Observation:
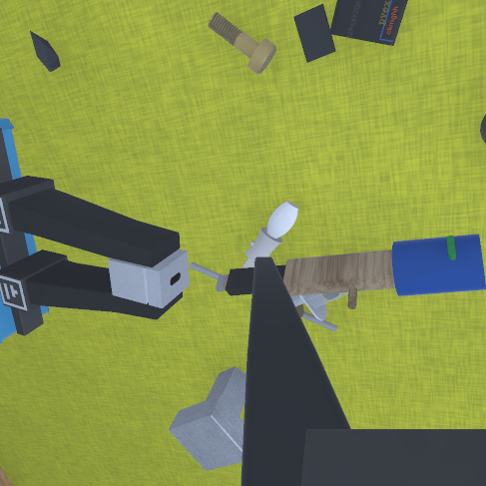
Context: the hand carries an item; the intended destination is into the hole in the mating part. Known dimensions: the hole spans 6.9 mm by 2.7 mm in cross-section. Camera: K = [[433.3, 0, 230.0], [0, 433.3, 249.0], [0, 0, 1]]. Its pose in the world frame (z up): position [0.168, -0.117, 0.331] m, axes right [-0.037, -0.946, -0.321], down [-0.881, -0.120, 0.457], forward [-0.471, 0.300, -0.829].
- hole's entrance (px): (175, 278)
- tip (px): (218, 283)
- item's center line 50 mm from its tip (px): (355, 271)
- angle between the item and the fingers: 67 degrees
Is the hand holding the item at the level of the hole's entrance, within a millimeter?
no
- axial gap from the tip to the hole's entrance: 1.6 cm
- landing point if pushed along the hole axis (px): (180, 274)
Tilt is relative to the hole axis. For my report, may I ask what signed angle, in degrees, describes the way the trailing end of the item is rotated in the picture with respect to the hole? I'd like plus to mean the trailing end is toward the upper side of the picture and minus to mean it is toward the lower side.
+15°
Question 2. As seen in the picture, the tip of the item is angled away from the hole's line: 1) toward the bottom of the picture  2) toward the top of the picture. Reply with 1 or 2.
1
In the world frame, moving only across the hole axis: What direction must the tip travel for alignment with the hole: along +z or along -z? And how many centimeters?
+z, 0.4 cm
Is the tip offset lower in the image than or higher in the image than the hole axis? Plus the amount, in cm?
higher, 0.2 cm
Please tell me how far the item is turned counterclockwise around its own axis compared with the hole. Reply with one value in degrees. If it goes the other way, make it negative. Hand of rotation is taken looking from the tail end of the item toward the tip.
31
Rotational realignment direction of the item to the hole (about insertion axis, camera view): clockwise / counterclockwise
clockwise
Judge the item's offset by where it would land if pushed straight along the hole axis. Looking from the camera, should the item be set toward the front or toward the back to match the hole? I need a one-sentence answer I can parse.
It should be set toward the front.
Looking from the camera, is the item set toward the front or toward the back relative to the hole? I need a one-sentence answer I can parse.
It is set toward the back.
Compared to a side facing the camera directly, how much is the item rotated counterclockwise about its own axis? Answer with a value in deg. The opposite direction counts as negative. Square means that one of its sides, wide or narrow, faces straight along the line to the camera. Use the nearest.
-35
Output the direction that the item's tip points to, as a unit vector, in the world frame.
[-0.29, 0.95, -0.08]
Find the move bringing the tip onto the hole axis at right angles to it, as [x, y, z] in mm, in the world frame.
[0.1, 0.4, 3.5]
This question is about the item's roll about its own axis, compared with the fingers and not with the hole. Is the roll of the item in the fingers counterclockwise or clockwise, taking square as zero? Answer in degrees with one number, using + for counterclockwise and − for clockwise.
31
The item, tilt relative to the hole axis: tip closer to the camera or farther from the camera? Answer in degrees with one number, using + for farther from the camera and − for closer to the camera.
9
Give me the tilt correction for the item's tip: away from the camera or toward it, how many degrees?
Toward the camera, 9°
